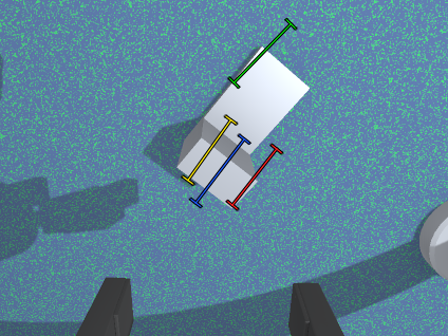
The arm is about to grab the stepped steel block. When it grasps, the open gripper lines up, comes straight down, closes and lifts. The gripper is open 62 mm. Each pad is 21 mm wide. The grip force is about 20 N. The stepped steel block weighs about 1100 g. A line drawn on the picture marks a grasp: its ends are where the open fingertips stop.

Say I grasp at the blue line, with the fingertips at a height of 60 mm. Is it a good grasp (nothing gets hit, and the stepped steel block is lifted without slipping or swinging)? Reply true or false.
true
